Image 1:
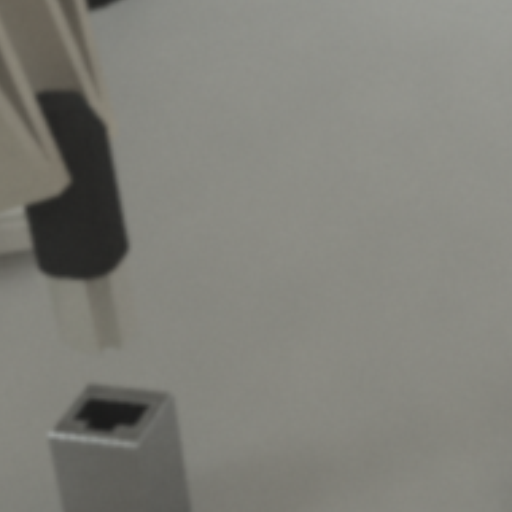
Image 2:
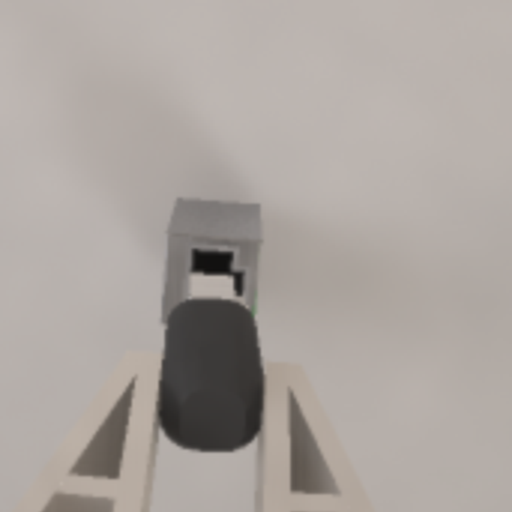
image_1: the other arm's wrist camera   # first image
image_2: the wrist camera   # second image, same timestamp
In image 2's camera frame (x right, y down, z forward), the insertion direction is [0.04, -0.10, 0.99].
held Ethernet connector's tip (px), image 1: [100, 335]
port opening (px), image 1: [111, 412]
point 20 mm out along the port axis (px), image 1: [94, 313]
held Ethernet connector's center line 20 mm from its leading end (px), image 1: [78, 233]
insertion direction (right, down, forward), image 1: [0.09, 0.89, 0.46]
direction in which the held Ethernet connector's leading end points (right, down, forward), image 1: [0.11, 0.86, 0.50]
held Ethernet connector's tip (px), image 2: [209, 309]
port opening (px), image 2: [210, 283]
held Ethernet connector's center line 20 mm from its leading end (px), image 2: [210, 354]
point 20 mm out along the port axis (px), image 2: [205, 321]
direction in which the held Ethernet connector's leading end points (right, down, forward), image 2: [-0.01, -0.11, 0.99]
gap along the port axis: 15.9 mm
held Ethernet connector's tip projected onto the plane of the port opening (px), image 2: [212, 280]
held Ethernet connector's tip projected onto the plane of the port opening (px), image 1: [114, 413]
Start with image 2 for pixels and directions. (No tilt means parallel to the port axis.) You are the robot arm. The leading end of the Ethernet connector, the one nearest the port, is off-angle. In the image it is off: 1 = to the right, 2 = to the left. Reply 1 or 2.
2
